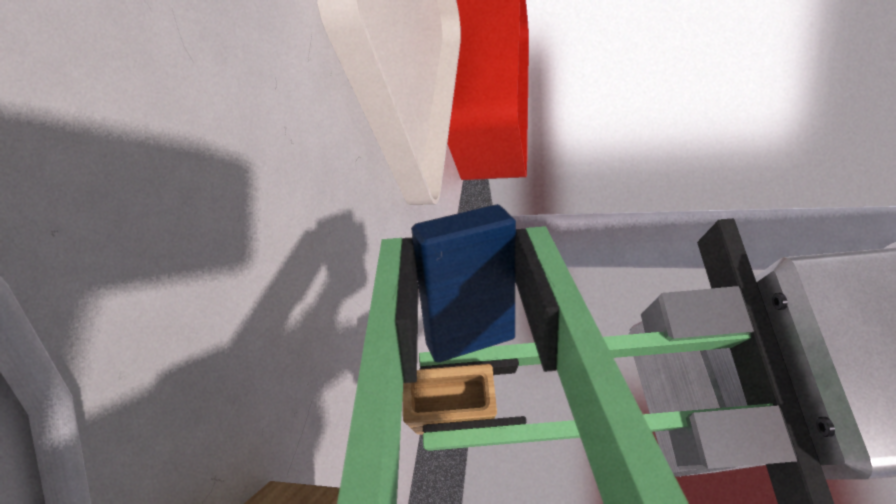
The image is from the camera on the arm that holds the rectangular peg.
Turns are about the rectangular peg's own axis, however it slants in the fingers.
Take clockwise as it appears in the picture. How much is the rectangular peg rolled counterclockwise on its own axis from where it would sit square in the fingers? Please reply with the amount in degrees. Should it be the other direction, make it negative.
17
